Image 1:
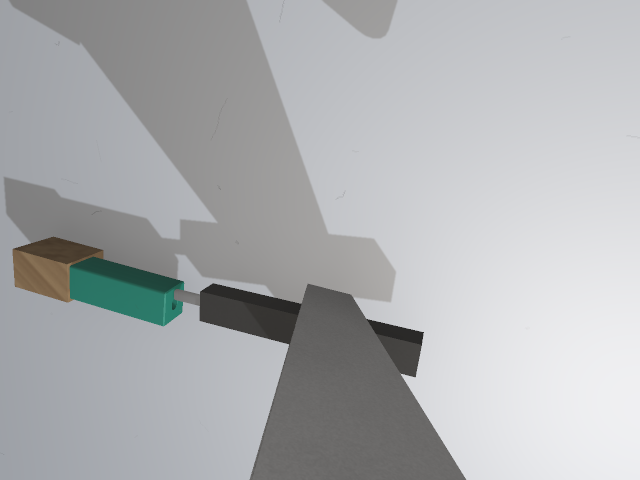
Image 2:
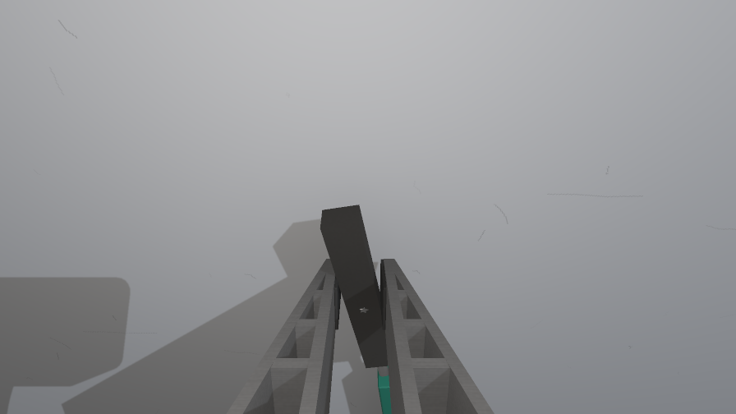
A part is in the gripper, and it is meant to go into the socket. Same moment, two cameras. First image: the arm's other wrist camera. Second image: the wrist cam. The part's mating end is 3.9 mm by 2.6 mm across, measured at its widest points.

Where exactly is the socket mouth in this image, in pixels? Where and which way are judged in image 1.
[174, 303]
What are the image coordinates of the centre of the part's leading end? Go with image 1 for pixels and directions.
[176, 294]
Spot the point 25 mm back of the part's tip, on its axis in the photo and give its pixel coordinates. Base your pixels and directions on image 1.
[242, 310]
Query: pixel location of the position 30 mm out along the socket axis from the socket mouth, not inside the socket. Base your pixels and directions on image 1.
[256, 327]
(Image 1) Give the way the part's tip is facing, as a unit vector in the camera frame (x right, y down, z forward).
[-0.95, -0.18, 0.26]
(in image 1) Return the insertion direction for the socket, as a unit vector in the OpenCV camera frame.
[-0.96, -0.23, 0.19]
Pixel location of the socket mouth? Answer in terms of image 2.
[393, 372]
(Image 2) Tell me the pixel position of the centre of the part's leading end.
[384, 373]
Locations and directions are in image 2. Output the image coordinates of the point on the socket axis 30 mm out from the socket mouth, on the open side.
[387, 323]
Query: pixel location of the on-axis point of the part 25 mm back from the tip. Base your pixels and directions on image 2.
[373, 336]
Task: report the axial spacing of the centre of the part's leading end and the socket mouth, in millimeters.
0.4
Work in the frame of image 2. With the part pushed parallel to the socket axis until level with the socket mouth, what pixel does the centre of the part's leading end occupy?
[384, 373]
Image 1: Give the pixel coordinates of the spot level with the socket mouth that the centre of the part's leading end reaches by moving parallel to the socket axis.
[175, 294]
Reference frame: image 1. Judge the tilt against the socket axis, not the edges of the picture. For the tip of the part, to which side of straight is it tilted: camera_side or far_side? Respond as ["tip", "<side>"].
["tip", "far_side"]
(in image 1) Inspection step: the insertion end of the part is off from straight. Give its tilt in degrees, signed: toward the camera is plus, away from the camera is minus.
-5°
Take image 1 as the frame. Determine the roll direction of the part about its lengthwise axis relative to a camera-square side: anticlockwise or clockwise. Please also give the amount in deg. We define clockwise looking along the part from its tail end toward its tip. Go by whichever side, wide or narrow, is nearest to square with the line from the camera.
Unclear from this view: somewhere between 23° anticlockwise and 63° anticlockwise. I'd look again from closer, or from another side.
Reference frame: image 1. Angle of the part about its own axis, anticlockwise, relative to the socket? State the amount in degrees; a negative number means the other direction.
0
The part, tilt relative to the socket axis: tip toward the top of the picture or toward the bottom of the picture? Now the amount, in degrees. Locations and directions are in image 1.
2° down
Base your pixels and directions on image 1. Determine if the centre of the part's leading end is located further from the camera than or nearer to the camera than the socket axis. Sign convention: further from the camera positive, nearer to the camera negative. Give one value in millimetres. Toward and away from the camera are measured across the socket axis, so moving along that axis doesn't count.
-2.1
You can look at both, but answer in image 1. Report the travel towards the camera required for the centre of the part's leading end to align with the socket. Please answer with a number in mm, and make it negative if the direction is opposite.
-2.1
